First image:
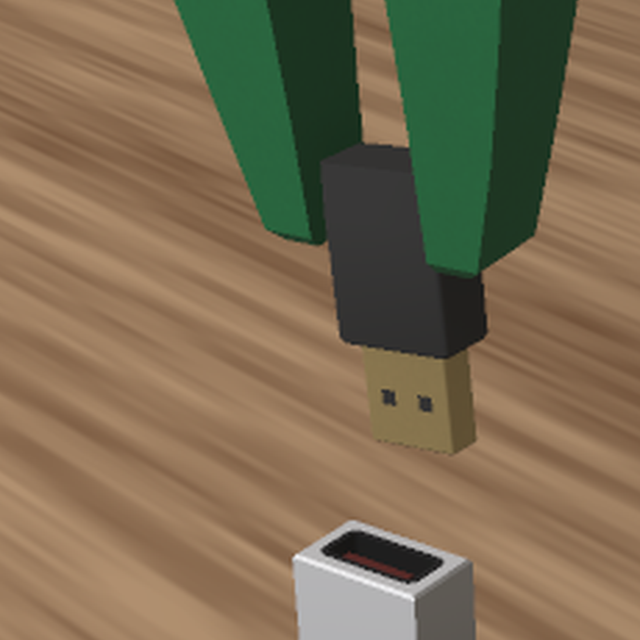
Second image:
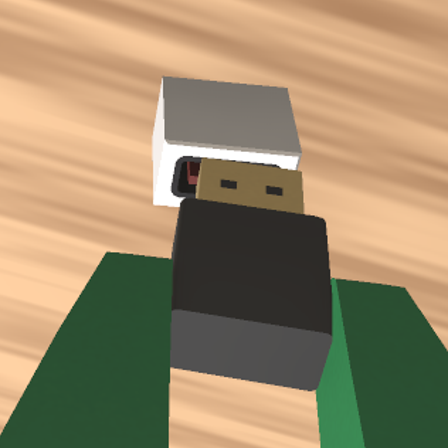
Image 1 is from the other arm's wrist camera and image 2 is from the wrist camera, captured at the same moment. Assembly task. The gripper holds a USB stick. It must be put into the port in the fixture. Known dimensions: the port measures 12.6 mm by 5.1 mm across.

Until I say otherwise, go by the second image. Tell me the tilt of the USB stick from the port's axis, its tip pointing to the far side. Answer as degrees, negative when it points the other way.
4

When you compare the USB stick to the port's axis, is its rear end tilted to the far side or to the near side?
Near side

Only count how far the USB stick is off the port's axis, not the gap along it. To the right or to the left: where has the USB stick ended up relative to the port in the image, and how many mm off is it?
To the right, 2.8 mm

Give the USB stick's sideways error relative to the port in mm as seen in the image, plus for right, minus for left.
+2.8 mm

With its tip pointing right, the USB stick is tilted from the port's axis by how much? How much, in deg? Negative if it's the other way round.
5

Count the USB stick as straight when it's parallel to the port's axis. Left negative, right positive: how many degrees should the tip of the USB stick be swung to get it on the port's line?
-5°

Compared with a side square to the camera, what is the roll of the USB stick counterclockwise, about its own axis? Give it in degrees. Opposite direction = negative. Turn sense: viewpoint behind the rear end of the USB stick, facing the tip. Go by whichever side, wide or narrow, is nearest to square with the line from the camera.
-9

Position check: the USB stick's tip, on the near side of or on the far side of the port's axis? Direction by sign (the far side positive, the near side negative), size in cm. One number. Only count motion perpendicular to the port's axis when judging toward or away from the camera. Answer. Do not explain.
-0.76

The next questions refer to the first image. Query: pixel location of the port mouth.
[381, 556]

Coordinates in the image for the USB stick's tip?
[424, 441]

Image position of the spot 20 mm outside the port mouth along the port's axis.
[371, 397]

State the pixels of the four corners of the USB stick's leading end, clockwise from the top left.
[371, 440], [396, 426], [478, 441], [454, 456]

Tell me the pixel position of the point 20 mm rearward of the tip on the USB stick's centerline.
[406, 271]

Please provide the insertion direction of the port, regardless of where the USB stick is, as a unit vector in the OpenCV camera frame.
[0.08, 0.80, 0.60]

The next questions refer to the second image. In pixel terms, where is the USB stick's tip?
[248, 178]

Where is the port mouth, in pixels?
[225, 181]

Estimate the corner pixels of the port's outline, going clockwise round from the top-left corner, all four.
[182, 160], [277, 170], [268, 201], [176, 191]

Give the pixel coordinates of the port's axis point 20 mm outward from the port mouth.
[236, 273]

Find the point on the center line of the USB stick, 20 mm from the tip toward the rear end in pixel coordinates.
[246, 275]

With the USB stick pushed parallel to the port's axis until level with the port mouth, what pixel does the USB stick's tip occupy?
[241, 130]

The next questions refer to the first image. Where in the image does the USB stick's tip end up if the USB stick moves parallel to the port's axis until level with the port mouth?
[429, 529]

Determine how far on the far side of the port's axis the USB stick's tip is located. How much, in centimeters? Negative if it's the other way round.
0.58

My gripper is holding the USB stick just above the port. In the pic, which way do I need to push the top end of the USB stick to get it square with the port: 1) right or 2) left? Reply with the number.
1

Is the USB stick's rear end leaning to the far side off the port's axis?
Yes

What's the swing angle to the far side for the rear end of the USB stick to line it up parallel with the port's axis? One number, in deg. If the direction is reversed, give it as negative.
-5

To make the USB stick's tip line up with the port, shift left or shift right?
Left

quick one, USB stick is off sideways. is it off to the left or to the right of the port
to the right
